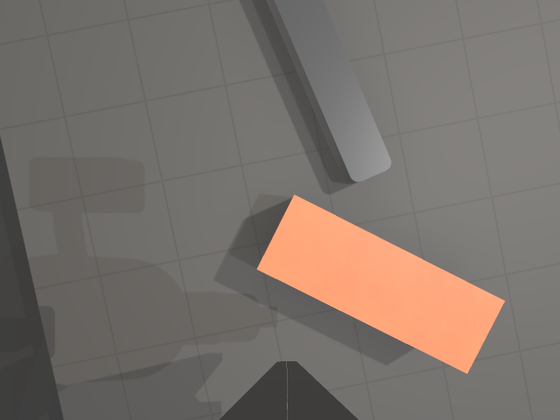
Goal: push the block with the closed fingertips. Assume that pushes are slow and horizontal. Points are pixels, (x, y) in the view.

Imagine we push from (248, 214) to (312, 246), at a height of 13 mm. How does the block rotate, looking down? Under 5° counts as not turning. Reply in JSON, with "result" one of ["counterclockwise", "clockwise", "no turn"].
{"result": "no turn"}

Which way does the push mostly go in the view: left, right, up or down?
right
